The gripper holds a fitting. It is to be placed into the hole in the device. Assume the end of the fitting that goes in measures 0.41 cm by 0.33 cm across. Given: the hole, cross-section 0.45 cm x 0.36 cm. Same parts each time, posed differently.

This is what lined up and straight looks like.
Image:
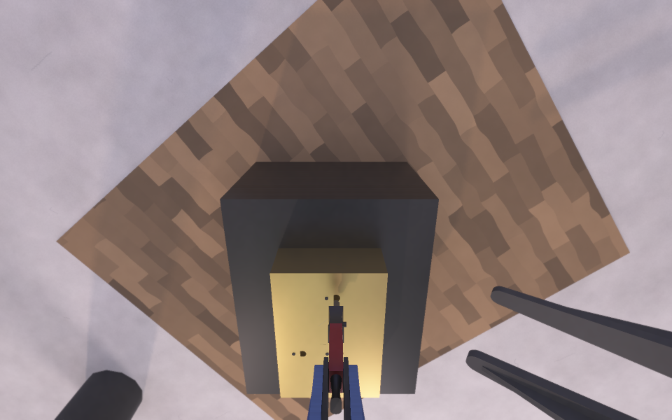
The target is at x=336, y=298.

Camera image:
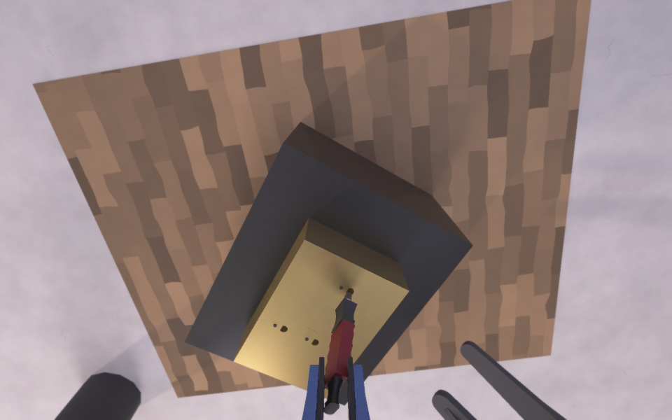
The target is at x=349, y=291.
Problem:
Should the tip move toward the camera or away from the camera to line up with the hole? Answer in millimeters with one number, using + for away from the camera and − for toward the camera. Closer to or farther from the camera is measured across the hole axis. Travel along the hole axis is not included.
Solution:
0
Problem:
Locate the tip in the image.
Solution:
x=347, y=294
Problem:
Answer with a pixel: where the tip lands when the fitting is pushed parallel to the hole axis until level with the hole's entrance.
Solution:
x=347, y=292
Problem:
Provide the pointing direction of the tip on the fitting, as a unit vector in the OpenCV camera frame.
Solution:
[0.14, -0.49, 0.86]

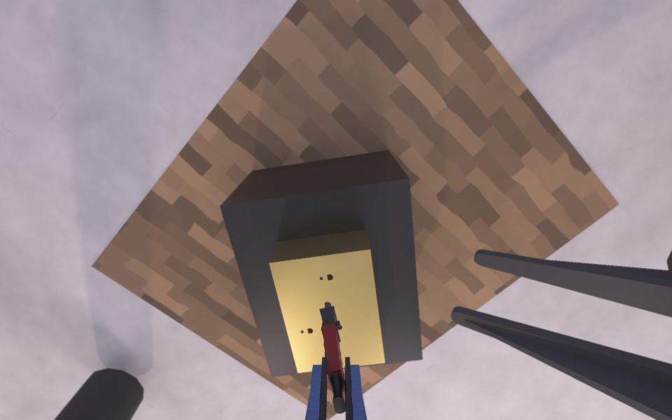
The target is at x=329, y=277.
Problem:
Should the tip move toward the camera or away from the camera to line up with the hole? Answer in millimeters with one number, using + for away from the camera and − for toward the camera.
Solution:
+3
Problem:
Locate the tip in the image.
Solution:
x=327, y=304
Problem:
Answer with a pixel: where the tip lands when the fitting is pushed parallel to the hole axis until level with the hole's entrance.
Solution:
x=328, y=273
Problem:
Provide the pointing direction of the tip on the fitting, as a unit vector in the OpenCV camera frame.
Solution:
[-0.10, -0.35, 0.93]

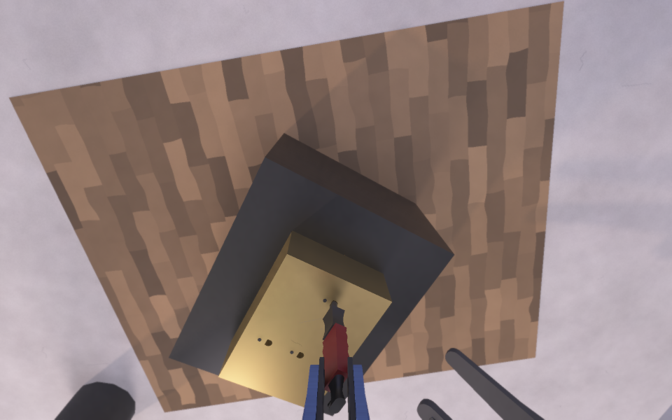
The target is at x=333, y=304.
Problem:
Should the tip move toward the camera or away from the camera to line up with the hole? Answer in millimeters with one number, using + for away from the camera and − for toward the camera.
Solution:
0
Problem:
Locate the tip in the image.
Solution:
x=333, y=304
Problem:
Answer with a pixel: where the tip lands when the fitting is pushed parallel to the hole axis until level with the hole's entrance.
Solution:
x=333, y=304
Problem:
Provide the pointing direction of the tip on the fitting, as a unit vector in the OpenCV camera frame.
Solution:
[-0.03, -0.36, 0.93]

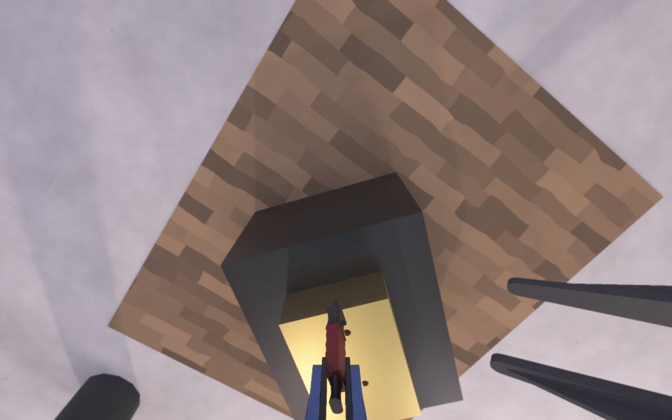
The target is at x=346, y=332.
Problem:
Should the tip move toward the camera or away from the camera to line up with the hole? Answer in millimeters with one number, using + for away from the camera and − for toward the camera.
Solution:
+20
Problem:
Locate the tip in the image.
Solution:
x=336, y=303
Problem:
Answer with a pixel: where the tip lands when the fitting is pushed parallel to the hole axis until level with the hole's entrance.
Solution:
x=336, y=301
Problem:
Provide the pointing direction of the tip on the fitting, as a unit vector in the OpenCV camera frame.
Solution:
[0.00, -0.37, 0.93]

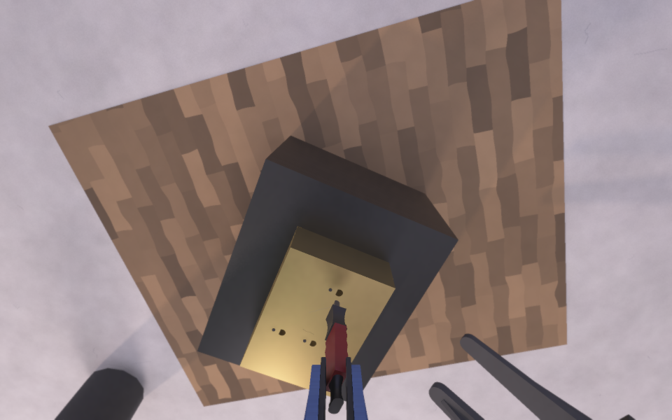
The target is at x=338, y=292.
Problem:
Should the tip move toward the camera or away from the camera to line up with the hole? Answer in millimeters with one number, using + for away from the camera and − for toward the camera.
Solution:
0
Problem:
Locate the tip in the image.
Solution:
x=335, y=303
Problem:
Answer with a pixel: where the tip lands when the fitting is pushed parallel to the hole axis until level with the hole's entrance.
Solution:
x=336, y=292
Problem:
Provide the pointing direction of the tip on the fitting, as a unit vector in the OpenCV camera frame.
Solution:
[0.00, -0.37, 0.93]

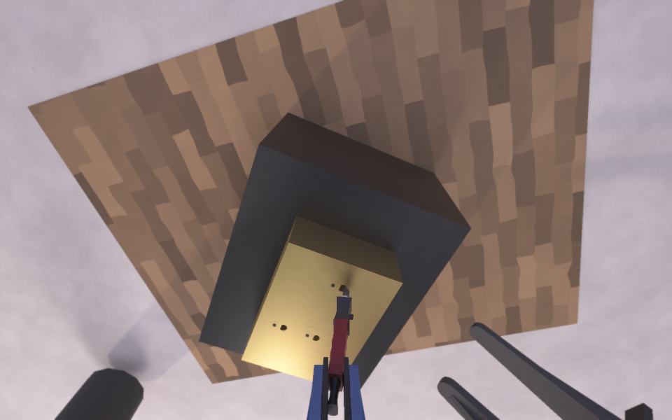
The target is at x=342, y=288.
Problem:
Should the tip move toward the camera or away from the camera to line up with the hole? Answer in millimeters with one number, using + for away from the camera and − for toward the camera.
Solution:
-1
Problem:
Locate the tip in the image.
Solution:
x=345, y=291
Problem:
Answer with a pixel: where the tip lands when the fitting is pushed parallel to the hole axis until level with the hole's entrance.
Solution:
x=345, y=289
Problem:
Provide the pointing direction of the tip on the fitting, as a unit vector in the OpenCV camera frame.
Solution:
[0.11, -0.53, 0.84]

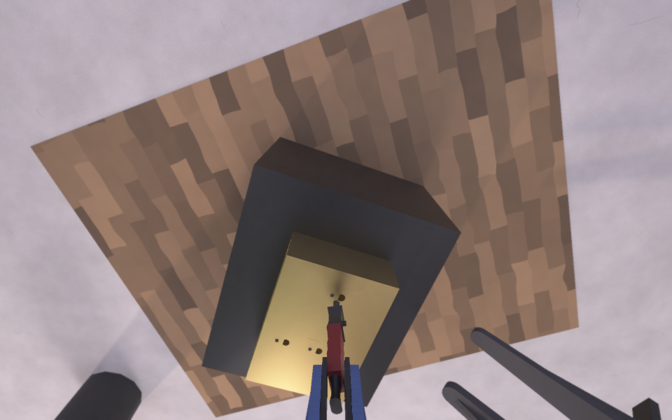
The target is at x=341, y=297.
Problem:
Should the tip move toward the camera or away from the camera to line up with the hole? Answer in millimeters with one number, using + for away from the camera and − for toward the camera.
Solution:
-1
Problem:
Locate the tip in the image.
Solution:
x=336, y=303
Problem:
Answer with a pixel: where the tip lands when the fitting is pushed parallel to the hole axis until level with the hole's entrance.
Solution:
x=336, y=300
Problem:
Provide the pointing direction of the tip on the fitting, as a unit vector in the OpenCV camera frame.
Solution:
[0.00, -0.37, 0.93]
